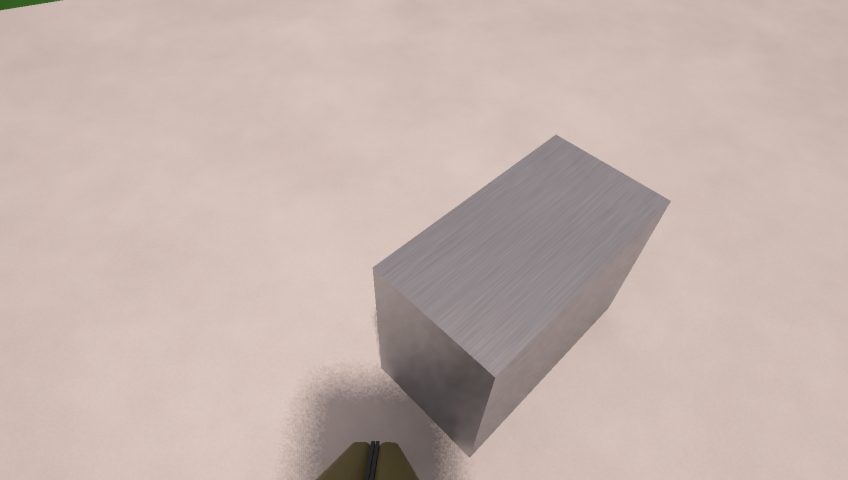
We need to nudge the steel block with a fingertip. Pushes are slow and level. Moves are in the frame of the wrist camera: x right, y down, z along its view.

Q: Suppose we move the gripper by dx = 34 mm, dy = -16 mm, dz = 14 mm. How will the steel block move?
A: It slides, and turns counterclockwise by about 15° (seen from above).

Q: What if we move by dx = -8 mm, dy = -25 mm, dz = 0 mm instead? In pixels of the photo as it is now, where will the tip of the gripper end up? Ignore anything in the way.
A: (346, 375)
